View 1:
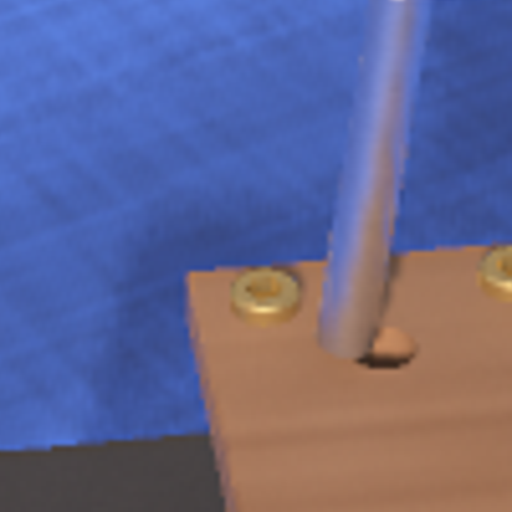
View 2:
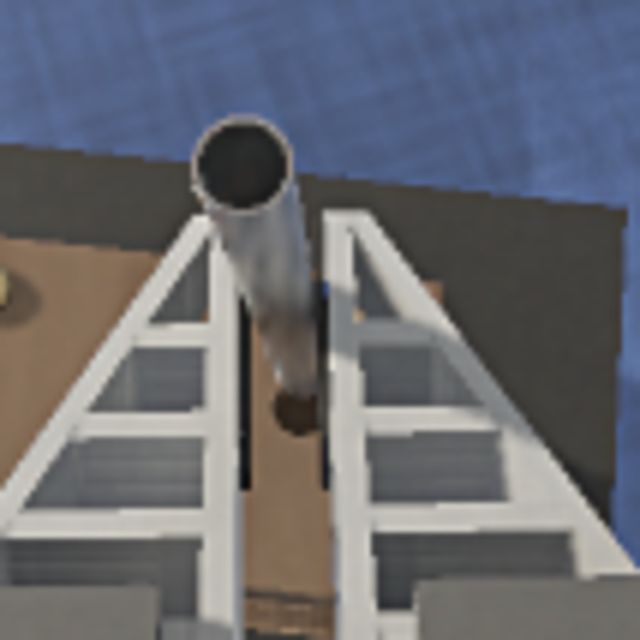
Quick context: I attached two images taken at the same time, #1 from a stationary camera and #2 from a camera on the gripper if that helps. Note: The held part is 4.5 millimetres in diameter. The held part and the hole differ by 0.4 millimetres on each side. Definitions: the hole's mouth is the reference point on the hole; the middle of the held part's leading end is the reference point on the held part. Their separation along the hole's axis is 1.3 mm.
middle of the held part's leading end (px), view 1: (344, 339)
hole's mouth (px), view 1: (383, 348)
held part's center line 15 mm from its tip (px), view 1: (371, 178)
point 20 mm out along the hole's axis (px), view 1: (382, 130)
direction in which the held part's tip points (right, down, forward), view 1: [-0.06, 0.85, 0.51]
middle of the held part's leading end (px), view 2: (302, 373)
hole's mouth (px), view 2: (300, 408)
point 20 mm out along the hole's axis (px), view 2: (302, 352)
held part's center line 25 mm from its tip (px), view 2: (291, 336)
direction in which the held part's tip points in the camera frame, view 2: [0.04, 0.19, 0.98]
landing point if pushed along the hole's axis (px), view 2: (302, 377)
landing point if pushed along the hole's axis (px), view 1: (344, 353)

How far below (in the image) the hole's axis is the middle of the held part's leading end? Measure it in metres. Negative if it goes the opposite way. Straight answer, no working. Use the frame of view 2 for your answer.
-0.0030

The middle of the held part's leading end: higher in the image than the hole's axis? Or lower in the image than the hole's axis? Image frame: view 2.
higher

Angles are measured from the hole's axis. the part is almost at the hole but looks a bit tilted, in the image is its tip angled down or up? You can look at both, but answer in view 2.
its tip is angled up.

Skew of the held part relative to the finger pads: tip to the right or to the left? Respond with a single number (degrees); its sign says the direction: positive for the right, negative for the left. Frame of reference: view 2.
2.4
